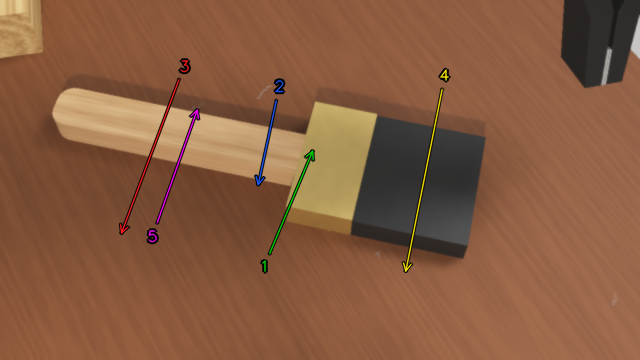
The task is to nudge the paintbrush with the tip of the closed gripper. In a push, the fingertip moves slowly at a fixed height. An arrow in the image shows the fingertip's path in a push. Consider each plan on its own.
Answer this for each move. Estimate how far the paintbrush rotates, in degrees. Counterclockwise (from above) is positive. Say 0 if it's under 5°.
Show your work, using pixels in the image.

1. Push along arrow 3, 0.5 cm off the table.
Center of mass: [306, 161]
Path: [179, 79] to [121, 233]
Looking along the push, its line passes 6.3 cm right of the center of mass.
Pushing on the right turns it counterclockwise.
Answer: 36

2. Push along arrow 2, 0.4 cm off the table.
Center of mass: [306, 161]
Path: [276, 100] to [258, 184]
Looking along the push, its line passes 1.8 cm right of the center of mass.
Pushing on the right turns it counterclockwise.
Answer: 24
